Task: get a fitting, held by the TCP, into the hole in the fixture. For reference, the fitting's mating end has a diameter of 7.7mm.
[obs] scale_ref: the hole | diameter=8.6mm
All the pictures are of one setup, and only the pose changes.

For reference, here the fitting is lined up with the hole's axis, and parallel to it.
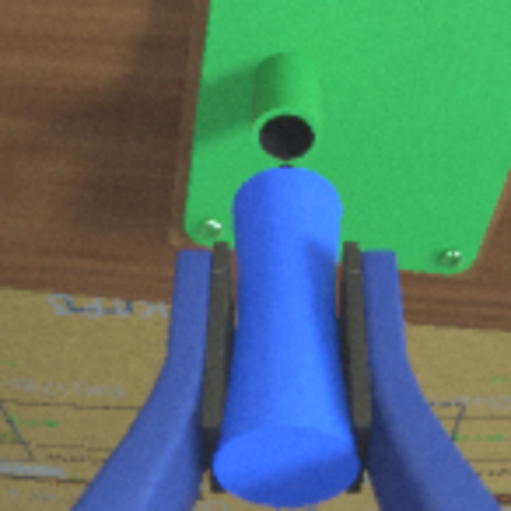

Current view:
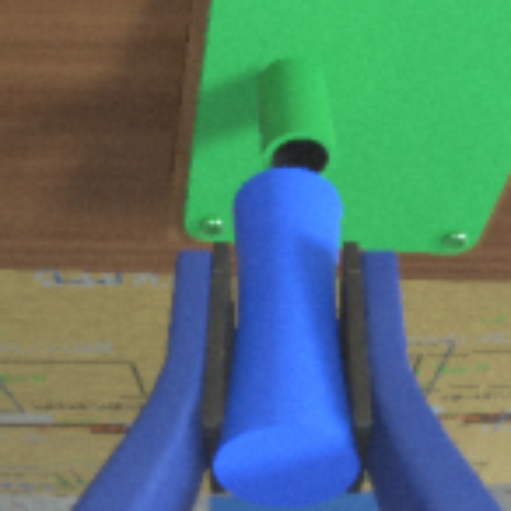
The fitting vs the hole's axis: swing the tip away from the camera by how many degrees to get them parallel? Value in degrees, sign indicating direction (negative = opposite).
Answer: -8.8
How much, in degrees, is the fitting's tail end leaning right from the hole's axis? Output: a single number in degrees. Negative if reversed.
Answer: -3.4
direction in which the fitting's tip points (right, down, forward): [0.00, -0.67, 0.74]

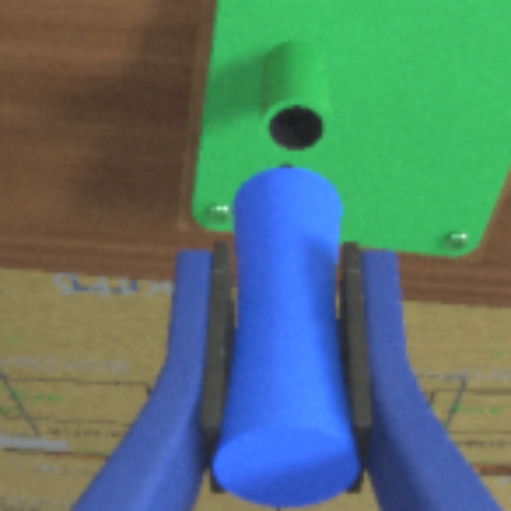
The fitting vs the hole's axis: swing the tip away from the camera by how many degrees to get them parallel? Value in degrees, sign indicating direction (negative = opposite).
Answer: -2.5
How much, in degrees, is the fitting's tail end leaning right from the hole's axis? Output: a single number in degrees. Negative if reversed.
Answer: -0.4
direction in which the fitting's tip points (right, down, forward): [0.00, -0.67, 0.74]

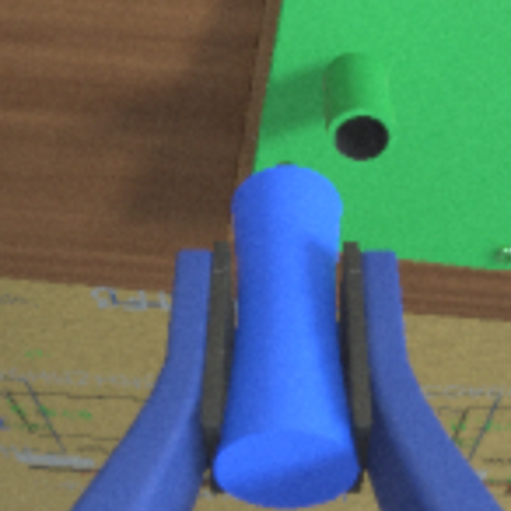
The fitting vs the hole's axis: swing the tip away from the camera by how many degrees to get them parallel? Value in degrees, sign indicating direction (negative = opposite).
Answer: 0.0
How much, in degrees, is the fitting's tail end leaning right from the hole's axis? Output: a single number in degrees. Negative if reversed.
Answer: 0.0
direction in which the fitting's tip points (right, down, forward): [0.00, -0.69, 0.73]

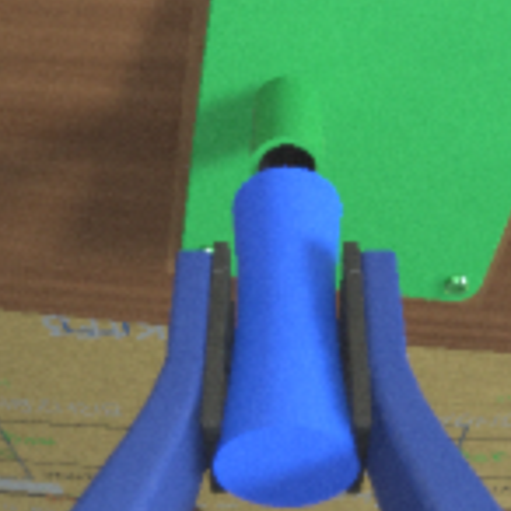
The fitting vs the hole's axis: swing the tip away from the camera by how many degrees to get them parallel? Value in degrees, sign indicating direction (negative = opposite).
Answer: 0.0
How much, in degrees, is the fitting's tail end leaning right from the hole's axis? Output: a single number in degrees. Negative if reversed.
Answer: 0.0
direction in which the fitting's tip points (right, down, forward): [0.00, -0.67, 0.74]
